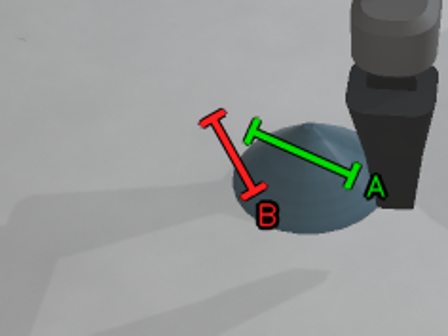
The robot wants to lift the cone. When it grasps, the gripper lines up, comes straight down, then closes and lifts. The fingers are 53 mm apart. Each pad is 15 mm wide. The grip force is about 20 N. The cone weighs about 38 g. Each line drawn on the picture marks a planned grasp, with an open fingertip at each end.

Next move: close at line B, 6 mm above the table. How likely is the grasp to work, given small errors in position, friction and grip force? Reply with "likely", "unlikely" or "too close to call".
unlikely
